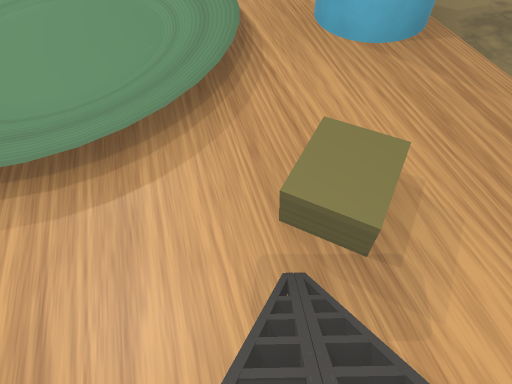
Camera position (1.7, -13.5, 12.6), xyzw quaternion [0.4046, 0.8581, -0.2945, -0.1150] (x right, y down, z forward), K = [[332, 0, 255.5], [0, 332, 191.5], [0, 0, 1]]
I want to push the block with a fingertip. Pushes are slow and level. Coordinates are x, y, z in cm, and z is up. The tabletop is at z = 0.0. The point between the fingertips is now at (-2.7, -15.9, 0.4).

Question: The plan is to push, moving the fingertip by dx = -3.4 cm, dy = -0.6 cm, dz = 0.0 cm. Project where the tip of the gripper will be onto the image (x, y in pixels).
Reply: (330, 212)

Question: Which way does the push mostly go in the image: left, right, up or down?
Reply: up

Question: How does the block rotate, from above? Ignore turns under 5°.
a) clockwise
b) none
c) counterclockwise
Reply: b
